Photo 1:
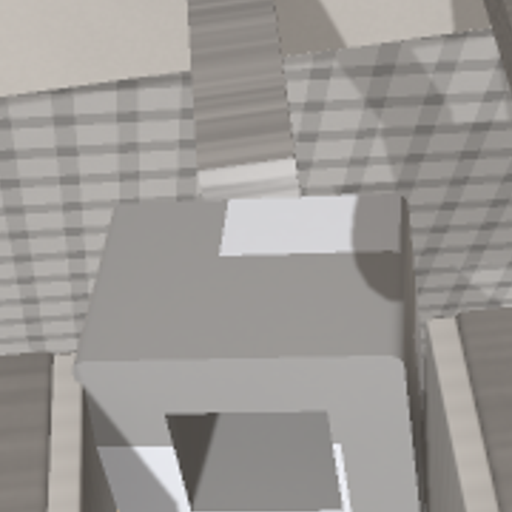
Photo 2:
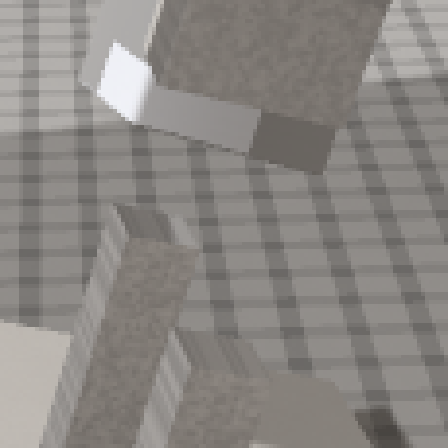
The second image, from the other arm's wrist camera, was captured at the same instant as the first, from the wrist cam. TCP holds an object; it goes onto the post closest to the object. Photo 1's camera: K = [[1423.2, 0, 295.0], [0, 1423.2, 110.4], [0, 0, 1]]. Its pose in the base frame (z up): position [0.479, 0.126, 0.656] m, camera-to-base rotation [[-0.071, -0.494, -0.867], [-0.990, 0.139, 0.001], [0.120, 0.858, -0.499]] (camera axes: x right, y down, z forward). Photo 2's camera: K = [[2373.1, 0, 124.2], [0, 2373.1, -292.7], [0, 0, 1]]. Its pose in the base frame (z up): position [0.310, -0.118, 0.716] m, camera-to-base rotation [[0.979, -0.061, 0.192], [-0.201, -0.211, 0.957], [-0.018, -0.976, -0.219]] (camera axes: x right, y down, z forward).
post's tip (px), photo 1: (252, 198)
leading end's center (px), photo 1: (276, 299)
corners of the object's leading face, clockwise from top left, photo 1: (110, 201), (407, 190), (426, 389), (163, 393)
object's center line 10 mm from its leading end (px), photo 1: (264, 392)
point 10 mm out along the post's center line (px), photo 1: (260, 280)
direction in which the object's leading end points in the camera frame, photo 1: [0.08, -0.63, 0.77]
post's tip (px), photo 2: (155, 225)
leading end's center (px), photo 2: (196, 126)
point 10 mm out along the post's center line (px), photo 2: (180, 146)
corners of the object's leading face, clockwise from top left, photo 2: (75, 78), (257, 129), (326, 178), (129, 124)
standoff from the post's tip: 13 mm
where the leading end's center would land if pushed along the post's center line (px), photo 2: (165, 231)
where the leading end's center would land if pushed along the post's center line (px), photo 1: (264, 189)

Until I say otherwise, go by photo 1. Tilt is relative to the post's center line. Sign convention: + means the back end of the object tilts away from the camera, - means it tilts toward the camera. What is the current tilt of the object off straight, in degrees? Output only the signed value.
-3.5

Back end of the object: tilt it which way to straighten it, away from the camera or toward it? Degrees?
Away from the camera, 3.5°

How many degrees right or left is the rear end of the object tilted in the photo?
9.6° left.

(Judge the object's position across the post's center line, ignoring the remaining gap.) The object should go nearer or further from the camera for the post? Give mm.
Further, 1 mm.

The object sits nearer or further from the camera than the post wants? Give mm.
Nearer, 1 mm.

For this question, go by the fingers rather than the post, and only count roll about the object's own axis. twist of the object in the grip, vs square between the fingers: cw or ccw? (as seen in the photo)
ccw

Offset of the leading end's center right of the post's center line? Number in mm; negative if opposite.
1

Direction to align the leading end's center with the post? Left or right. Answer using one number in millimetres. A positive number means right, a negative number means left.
-1

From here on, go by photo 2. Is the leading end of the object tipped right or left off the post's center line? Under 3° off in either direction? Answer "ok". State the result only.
ok

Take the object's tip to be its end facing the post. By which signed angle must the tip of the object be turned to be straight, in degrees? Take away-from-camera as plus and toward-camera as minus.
+10.2°

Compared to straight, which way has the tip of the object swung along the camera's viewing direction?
Toward the camera
